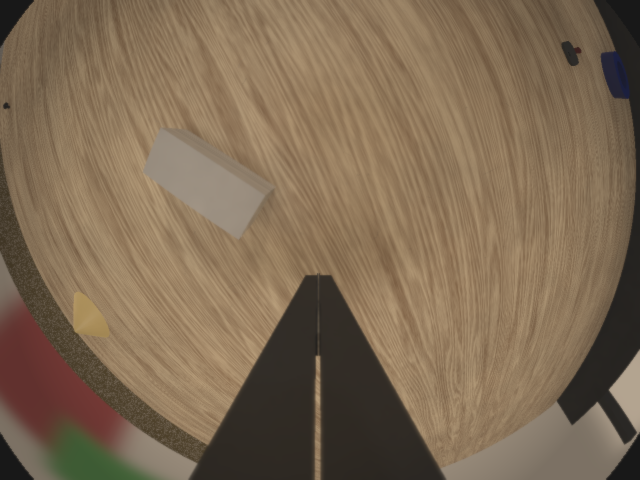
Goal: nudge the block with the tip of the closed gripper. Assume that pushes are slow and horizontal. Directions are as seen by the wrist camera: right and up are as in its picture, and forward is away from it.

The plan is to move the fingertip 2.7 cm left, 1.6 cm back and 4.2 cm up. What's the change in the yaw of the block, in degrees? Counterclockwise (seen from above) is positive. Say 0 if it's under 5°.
11
